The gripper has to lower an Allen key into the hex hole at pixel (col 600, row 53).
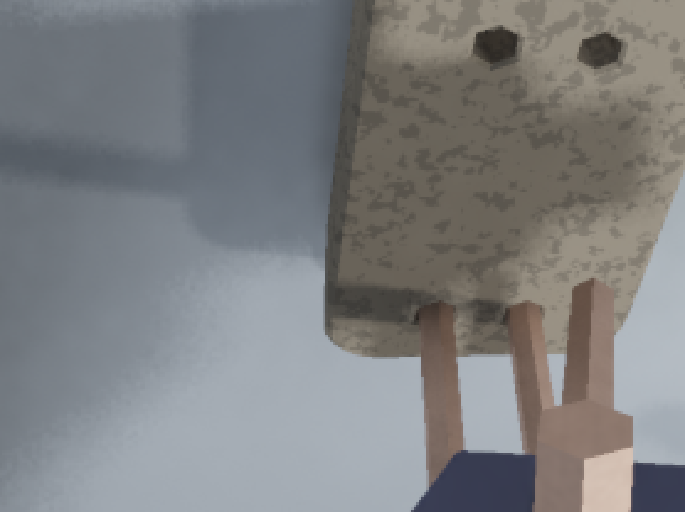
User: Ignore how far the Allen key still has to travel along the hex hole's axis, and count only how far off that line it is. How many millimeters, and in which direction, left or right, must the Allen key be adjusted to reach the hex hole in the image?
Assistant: 8.7 mm, right

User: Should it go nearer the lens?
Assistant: Yes

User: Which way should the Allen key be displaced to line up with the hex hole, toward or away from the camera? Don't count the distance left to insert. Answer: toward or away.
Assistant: toward

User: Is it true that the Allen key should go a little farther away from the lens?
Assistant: No

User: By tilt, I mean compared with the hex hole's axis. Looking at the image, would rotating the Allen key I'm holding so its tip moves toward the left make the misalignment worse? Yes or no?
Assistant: No

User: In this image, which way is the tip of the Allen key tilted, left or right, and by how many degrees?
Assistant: Right, 5 degrees

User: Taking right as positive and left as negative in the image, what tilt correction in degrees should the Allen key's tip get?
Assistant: -5°

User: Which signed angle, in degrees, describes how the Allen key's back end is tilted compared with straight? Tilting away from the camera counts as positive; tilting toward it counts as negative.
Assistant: -32°

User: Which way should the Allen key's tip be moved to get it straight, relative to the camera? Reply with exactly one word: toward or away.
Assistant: toward

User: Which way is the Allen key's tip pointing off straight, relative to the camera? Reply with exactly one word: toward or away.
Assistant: away

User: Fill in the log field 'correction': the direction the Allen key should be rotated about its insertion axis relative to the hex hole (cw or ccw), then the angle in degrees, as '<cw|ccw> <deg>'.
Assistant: cw 8

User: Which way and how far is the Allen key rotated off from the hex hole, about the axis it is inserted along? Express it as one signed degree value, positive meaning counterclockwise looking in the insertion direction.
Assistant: +8°
